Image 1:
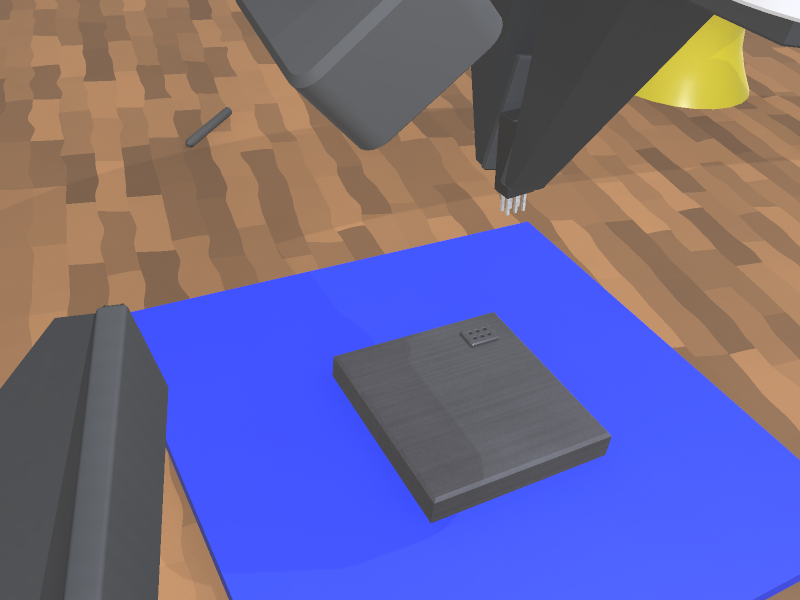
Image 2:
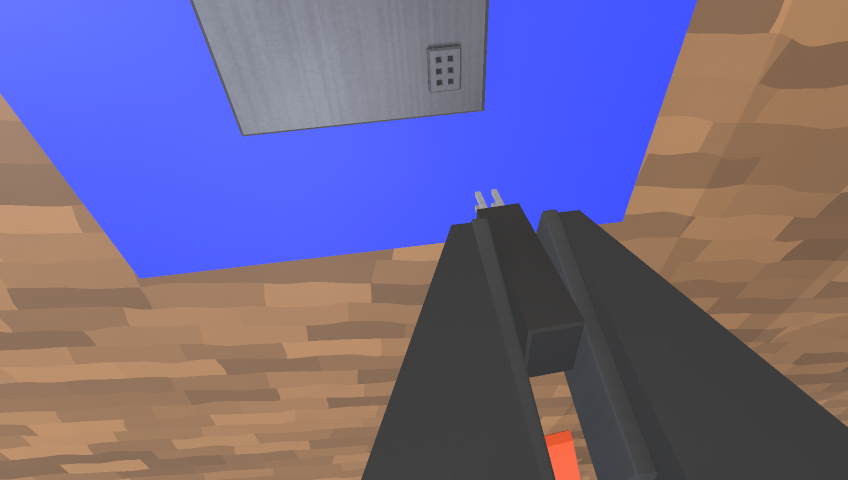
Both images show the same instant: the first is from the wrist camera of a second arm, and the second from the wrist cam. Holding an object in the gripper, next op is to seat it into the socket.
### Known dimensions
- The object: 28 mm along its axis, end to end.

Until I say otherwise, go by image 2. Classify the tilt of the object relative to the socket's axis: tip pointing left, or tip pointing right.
left
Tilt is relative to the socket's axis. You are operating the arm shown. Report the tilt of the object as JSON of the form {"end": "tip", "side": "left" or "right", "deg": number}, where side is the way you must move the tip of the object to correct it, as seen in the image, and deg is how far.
{"end": "tip", "side": "right", "deg": 4}
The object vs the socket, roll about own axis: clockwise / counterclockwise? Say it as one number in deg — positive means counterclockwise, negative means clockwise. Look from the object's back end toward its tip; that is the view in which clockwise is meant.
0
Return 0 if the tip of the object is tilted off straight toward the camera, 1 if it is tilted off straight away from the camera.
1
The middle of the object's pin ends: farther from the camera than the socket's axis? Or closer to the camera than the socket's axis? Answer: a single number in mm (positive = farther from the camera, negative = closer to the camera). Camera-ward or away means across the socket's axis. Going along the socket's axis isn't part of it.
+3.2
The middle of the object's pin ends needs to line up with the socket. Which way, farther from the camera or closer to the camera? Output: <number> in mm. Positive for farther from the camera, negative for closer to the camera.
-3.2
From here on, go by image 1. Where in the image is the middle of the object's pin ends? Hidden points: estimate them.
[512, 210]
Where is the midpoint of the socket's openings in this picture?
[479, 333]
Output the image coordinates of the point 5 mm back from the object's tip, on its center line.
[513, 193]
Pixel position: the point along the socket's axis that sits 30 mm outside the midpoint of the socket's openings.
[495, 250]
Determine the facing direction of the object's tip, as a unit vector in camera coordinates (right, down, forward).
[0.00, 0.80, 0.60]
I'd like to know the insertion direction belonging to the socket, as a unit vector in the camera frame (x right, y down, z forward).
[-0.09, 0.79, 0.60]
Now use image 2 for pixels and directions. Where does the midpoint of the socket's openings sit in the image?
[445, 70]
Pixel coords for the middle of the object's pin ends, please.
[485, 206]
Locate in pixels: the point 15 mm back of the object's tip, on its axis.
[515, 271]
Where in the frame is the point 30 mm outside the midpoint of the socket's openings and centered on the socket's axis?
[470, 145]
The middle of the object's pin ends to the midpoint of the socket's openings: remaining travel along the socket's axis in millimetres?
42.2 mm
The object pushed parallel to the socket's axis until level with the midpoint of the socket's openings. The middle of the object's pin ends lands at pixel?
[445, 85]
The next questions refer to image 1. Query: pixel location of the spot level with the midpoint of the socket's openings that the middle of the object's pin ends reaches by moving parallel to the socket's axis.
[488, 330]
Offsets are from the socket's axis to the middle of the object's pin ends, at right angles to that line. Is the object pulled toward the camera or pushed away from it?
pushed
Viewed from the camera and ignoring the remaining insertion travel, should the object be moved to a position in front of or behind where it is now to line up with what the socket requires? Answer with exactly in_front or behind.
in_front
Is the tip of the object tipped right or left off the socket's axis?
right
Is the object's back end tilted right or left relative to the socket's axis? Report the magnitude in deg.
5° left
